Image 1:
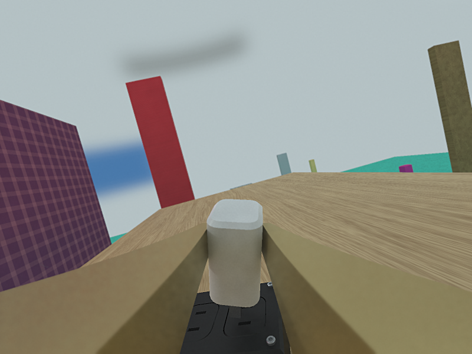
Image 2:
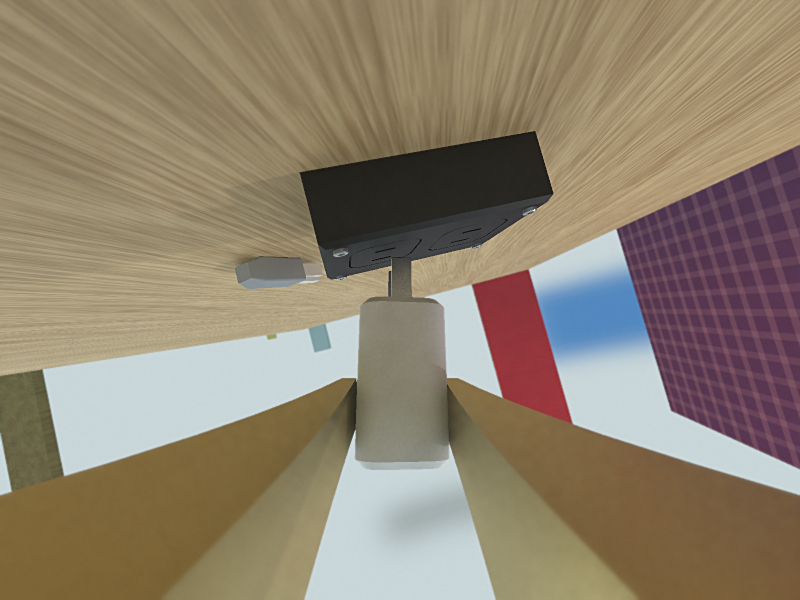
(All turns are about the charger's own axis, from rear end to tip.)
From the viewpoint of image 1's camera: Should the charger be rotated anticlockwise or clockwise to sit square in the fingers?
Anticlockwise

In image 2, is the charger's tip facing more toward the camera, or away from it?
Away
